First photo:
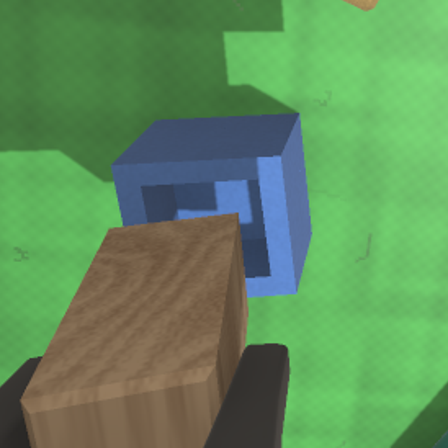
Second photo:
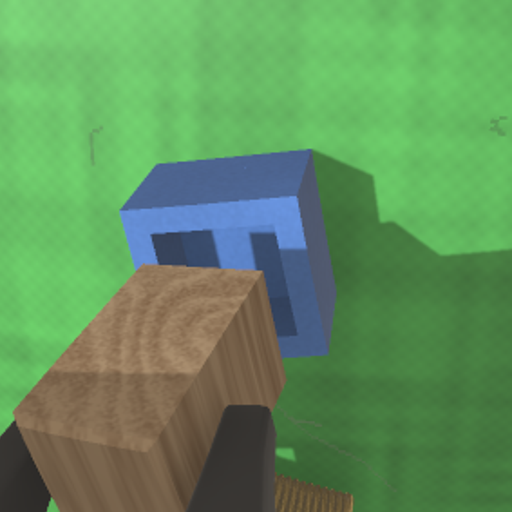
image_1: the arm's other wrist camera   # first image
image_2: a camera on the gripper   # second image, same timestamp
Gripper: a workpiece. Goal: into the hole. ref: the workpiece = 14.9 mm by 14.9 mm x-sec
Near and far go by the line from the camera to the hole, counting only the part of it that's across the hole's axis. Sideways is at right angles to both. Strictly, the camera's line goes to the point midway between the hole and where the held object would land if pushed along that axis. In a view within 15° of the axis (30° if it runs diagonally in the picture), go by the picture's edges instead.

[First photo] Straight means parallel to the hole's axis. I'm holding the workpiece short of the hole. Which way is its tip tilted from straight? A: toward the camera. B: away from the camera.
B

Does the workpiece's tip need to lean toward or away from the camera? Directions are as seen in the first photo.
It needs to lean toward the camera.

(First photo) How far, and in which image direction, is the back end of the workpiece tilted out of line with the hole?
8.2° to the right

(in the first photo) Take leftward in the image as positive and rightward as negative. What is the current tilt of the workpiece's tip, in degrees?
8.2°

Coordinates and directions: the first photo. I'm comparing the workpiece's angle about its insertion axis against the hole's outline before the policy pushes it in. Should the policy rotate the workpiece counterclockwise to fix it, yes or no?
Yes.

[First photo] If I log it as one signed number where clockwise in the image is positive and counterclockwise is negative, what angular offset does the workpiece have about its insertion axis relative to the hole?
1.7°
